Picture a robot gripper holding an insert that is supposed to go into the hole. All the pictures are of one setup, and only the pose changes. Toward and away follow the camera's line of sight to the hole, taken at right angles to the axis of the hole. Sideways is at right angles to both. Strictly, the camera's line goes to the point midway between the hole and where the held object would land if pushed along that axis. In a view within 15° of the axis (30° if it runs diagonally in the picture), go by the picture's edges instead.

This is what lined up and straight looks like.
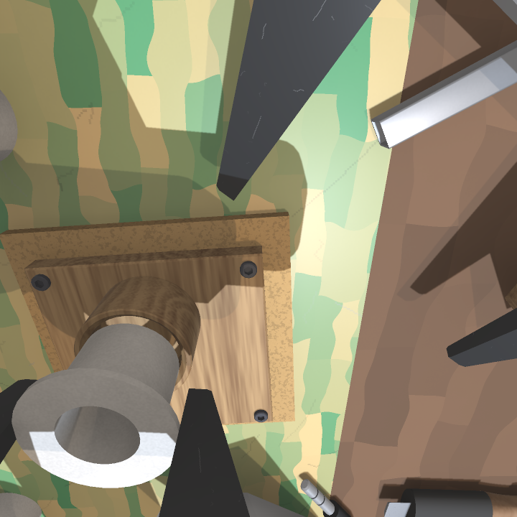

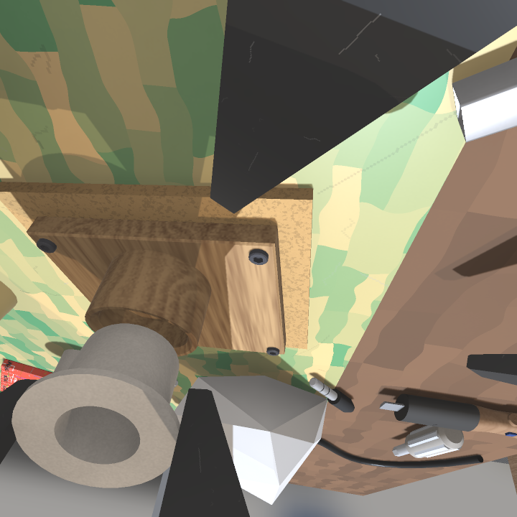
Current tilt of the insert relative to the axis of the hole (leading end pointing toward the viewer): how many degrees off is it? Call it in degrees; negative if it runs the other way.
-29

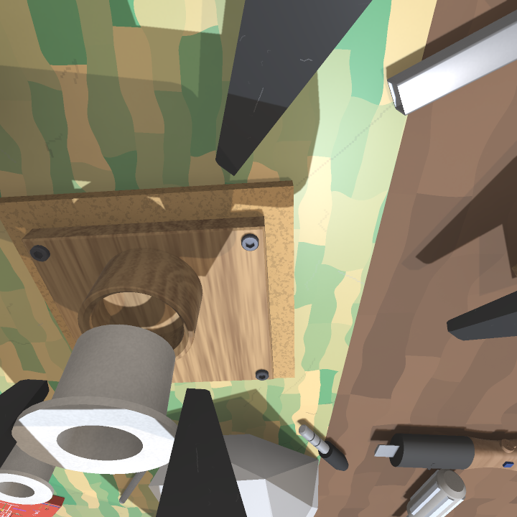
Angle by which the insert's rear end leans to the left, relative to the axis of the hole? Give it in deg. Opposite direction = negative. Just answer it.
-4
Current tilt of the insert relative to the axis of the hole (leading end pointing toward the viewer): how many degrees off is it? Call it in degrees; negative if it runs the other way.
3

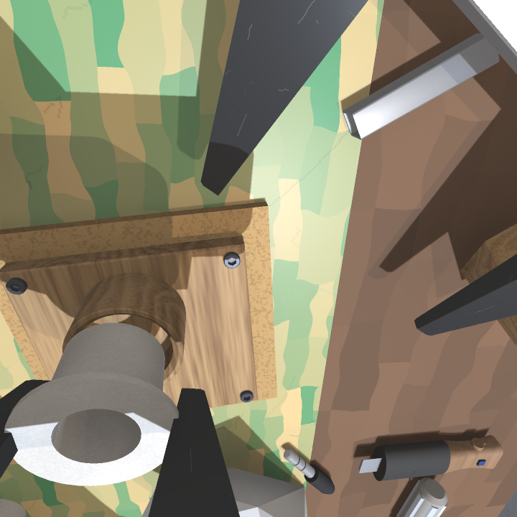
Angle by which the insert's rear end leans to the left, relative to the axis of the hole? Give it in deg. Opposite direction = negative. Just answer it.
-2

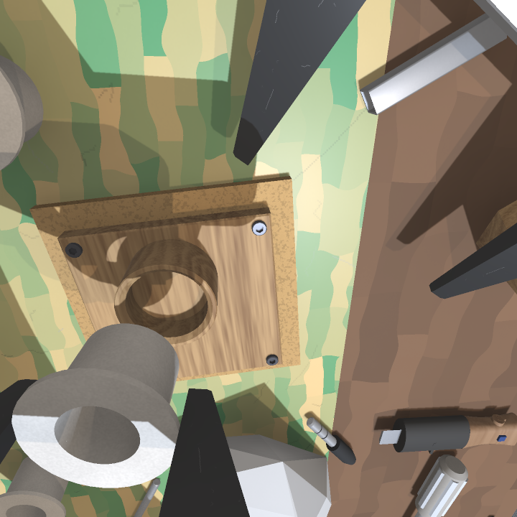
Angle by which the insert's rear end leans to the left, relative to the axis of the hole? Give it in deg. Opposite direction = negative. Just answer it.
5
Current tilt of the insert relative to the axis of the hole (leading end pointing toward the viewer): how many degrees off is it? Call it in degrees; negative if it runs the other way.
-2

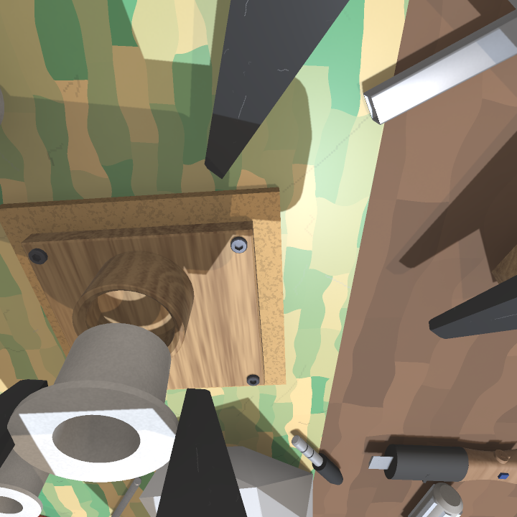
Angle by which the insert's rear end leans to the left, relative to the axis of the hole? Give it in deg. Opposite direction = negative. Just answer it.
-5

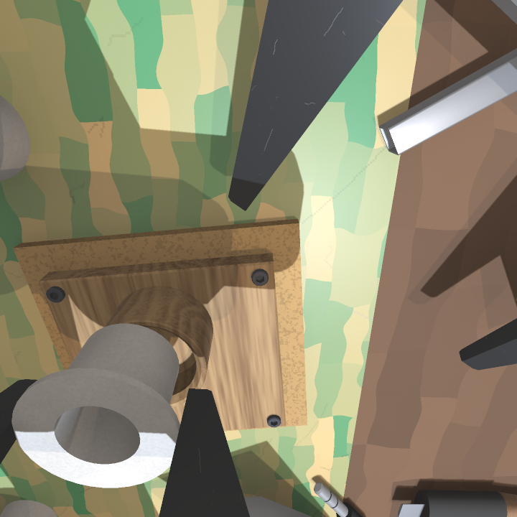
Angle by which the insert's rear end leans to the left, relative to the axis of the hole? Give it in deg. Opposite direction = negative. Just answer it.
0
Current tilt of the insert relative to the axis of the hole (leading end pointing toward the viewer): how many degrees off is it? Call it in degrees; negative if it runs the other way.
0

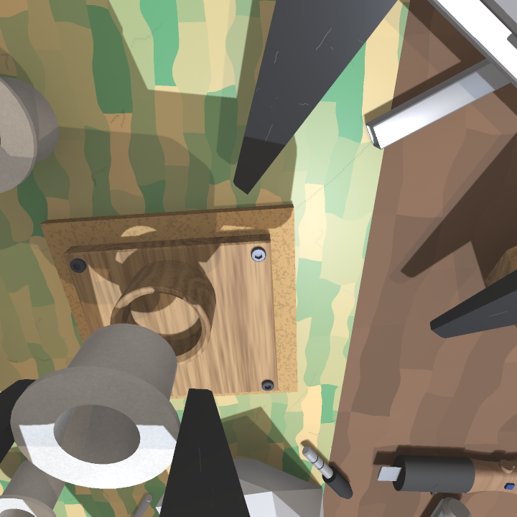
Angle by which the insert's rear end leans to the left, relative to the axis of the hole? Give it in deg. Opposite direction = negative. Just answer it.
-1
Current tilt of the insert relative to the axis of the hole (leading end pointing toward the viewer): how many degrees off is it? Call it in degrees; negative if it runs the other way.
-3
